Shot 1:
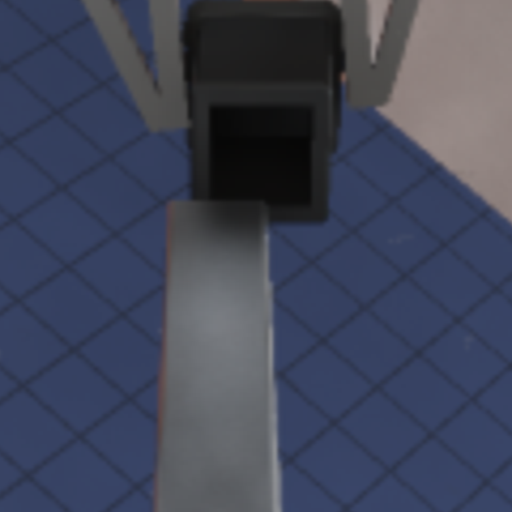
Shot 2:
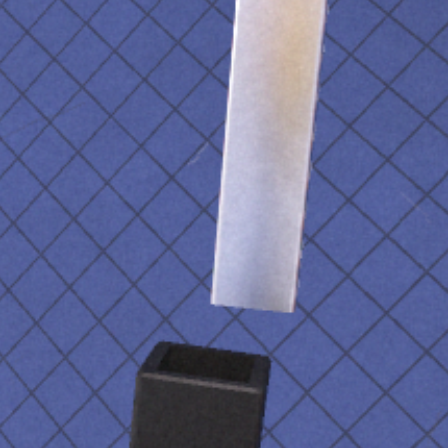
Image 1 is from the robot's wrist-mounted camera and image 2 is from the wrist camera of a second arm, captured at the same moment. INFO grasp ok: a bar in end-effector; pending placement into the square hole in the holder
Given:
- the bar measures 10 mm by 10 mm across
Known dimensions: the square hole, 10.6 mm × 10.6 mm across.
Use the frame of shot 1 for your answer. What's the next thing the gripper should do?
Move the bar 0.4 cm to the right and 0.7 cm toward the viewer. Then guide it straight in.
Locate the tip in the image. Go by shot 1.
(216, 248)
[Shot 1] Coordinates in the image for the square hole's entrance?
(260, 156)
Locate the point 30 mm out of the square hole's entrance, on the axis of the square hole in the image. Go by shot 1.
(255, 279)
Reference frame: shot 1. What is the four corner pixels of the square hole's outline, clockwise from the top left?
(209, 103), (313, 105), (310, 207), (209, 206)
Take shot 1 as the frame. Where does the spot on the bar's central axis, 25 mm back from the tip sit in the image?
(216, 356)
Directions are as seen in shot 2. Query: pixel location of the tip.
(255, 299)
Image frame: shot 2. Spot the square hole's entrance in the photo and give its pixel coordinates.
(207, 363)
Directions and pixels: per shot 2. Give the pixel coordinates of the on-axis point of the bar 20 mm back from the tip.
(271, 133)
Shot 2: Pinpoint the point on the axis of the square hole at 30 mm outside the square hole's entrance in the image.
(237, 102)
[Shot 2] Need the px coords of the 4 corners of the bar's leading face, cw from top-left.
(219, 286), (297, 294), (294, 313), (209, 304)
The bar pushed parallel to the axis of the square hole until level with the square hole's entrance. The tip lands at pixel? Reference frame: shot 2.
(248, 352)
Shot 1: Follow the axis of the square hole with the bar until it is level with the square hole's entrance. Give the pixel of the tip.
(218, 221)
